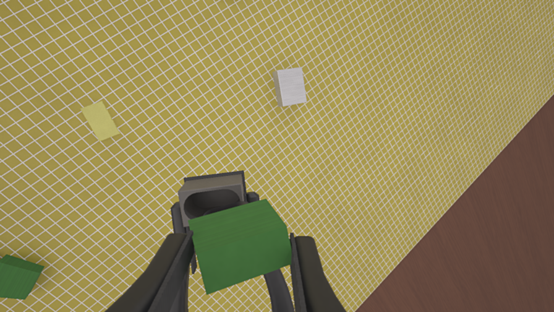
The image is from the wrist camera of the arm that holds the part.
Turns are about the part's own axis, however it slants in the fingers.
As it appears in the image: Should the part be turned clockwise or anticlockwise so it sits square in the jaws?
clockwise
